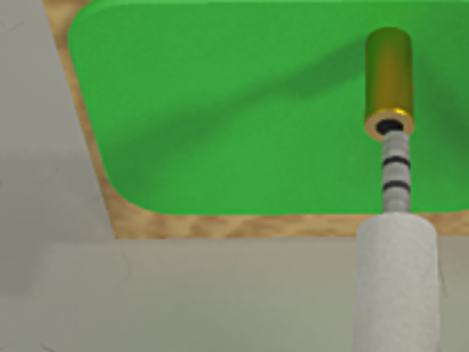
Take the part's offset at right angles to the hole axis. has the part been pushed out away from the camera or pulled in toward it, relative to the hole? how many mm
pulled in toward the camera, 4 mm
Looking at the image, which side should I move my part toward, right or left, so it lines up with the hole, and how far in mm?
Left, 1 mm
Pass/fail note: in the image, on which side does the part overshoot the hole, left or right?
Right
